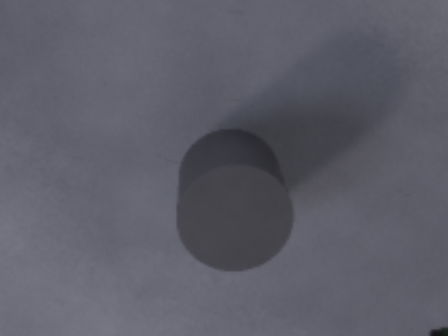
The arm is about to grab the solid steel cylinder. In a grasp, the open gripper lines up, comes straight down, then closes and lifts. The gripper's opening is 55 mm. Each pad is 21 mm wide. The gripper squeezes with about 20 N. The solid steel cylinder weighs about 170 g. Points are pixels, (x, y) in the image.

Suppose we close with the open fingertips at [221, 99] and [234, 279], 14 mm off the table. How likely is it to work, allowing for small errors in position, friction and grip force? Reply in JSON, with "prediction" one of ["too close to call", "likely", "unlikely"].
{"prediction": "likely"}
